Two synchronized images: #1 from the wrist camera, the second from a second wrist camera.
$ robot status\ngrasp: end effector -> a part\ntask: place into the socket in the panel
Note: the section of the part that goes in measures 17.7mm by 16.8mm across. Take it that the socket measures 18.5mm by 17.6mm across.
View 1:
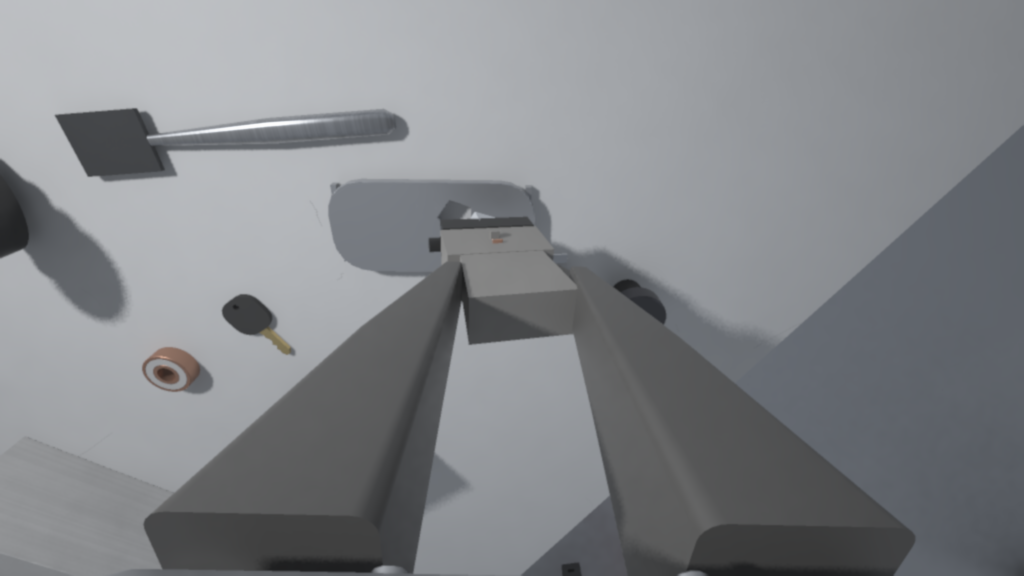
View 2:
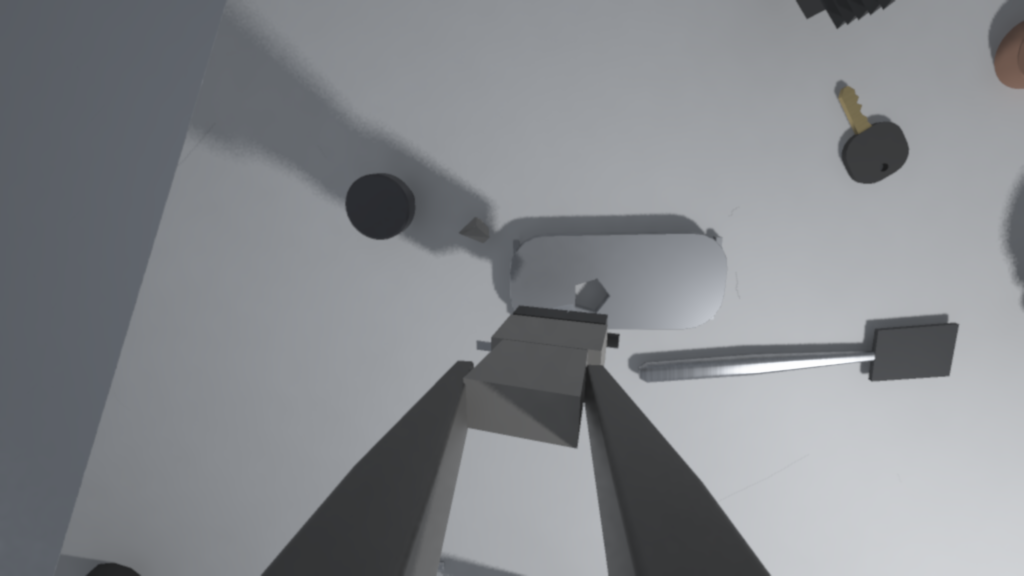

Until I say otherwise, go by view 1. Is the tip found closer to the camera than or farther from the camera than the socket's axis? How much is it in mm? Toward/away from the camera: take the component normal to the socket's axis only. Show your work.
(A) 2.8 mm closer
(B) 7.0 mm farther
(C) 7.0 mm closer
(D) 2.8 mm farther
View 1: tip at (480, 228), socket at (456, 217)
View 2: tip at (565, 320), socket at (590, 296)
Let g be the gap along the axis, d the offset away from view 1's camera, and s the offset to the right in view 1
s ≈ 13.1 mm
In view 1 it looks 1.4 mm out along the axis: 0.35 g + 0.93 d - 0.07 s = 1.4
In view 2 it looks 7.0 mm out along the axis: 0.33 g - 0.79 d - 0.52 s = 7.0
Solving: g = 25.2 mm, d = -7.0 mm
Answer: C

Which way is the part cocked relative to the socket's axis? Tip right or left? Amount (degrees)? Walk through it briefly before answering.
Tip at (480, 228)
50 mm back along its center line: (503, 275)
If it were straight, that would be at (473, 276)
The difference has a component of 29.2 px right
At about 2.63 px/mm, that's 29.2 / 2.63 = 11.1 mm
Its rear end leans asin(11.1 / 50) = 13° that way, so its tip points left
Answer: left, 13°
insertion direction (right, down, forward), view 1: [-0.01, -0.48, 0.88]
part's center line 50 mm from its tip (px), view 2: (541, 368)
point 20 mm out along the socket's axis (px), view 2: (595, 309)
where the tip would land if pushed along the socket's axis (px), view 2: (562, 303)
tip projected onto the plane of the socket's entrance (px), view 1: (483, 211)
